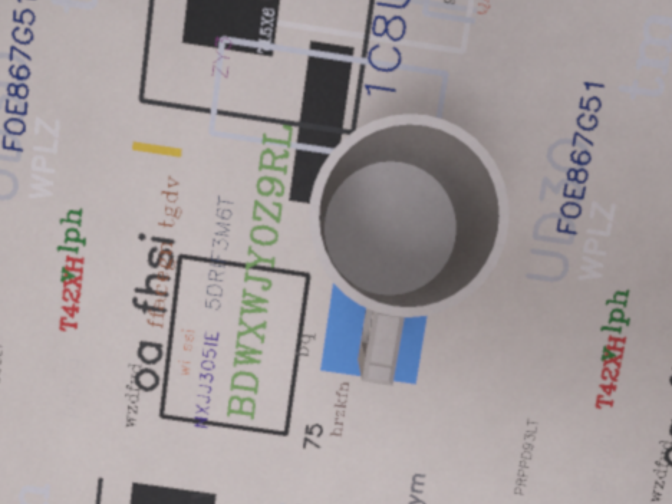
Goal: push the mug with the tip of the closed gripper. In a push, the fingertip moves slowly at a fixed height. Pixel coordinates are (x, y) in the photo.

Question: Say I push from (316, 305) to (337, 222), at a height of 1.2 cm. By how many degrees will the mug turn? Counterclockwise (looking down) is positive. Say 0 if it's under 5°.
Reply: -29
